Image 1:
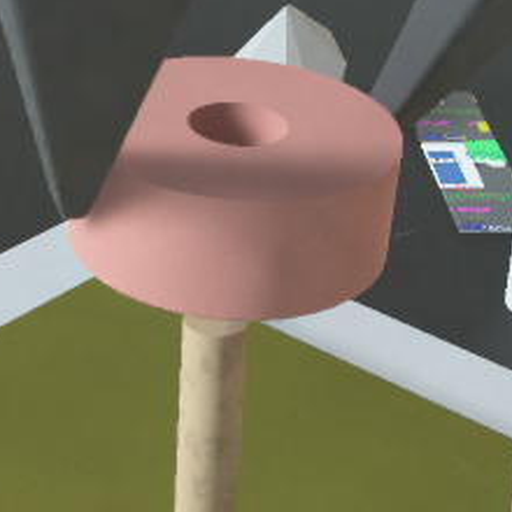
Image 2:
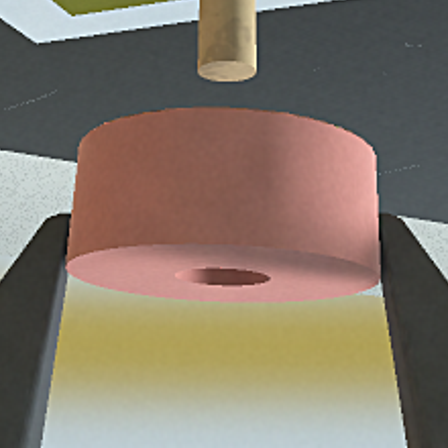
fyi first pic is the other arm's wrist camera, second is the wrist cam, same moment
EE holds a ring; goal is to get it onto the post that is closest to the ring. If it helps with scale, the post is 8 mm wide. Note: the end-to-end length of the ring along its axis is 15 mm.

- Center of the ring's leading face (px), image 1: (226, 237)
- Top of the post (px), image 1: (215, 319)
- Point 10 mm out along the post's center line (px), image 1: (219, 248)
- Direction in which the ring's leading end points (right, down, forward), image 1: [-0.07, 0.87, 0.48]
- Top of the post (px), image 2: (227, 71)
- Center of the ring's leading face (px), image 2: (226, 156)
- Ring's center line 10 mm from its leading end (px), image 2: (224, 235)
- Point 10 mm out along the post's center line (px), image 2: (226, 143)
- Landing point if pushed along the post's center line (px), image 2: (227, 67)
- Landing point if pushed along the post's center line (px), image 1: (221, 324)
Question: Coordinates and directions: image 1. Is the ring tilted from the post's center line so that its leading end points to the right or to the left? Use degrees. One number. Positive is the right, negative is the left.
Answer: -2
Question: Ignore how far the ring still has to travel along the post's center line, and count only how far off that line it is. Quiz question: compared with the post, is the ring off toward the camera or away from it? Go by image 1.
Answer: Toward it
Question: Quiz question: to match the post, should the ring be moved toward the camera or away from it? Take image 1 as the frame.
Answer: Away from it
